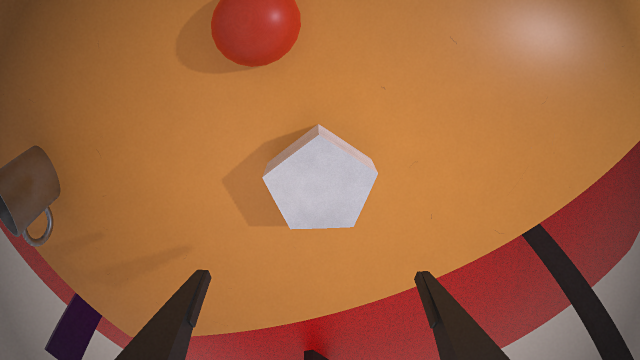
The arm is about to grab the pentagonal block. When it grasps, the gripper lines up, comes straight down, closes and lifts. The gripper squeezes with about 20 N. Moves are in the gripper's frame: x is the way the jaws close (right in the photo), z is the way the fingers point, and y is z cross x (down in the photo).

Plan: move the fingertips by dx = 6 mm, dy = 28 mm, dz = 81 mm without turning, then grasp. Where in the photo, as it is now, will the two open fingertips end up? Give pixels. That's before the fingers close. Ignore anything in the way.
[257, 216] and [382, 217]

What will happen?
It's held firmly, and lifts cleanly.
